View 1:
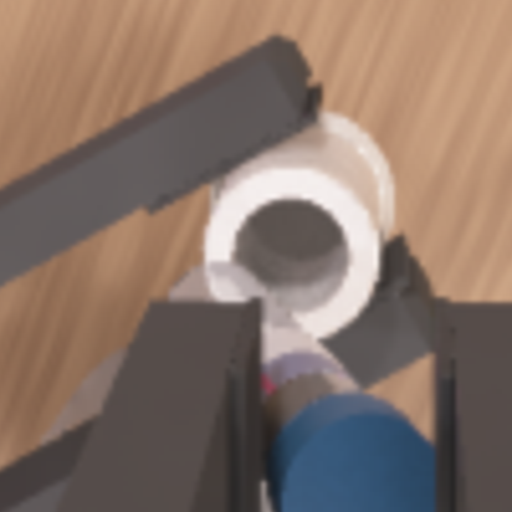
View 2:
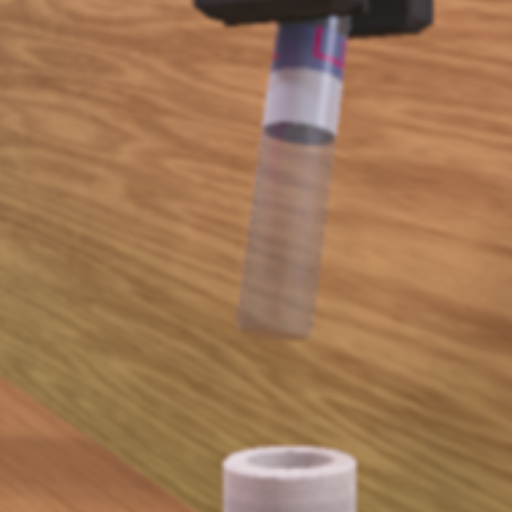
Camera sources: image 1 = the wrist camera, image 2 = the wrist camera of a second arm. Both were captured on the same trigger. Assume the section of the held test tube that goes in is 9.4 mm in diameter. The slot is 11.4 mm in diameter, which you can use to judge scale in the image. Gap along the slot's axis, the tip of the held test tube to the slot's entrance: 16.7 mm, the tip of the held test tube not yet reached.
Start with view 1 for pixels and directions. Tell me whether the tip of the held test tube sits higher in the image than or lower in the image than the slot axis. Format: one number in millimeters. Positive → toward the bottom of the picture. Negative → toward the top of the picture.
+1.2
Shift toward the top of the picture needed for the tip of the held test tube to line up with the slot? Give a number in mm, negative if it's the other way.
+1.2
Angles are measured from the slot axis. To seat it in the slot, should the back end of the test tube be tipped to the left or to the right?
left
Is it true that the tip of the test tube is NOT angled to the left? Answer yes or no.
no
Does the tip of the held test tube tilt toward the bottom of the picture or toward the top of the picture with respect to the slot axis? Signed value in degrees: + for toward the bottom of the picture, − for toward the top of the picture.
+1
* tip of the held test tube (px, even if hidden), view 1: (215, 311)
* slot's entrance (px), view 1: (290, 256)
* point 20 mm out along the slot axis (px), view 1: (279, 308)
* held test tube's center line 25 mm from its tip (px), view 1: (274, 386)
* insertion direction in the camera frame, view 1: [0.02, -0.01, 1.00]
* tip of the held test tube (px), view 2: (273, 334)
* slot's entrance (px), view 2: (289, 459)
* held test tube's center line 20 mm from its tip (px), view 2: (293, 178)
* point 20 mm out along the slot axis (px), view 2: (289, 303)
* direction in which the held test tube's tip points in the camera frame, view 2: [-0.12, 0.97, -0.23]
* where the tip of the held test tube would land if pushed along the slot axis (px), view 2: (273, 469)
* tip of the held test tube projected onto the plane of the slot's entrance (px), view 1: (229, 268)
